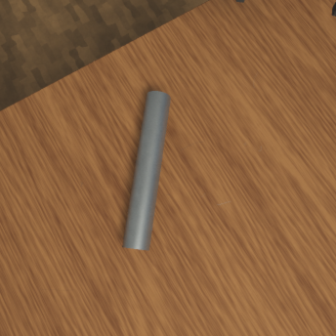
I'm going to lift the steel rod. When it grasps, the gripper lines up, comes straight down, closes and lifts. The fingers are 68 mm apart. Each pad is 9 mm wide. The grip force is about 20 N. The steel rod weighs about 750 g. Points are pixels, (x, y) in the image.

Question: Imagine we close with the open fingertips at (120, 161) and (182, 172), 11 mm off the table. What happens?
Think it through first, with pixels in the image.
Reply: Way in: clear.
The fingers overlap it by 16 mm from their tips.
Width at the pads: 27 mm
Once gripped, the pads press on it head-on.
Weight: about 750 g
Center of mass: (147, 168), 3 mm horizontally from the middle of where it's gripped
The pads can hold that.
Answer: It's held firmly, and lifts cleanly.
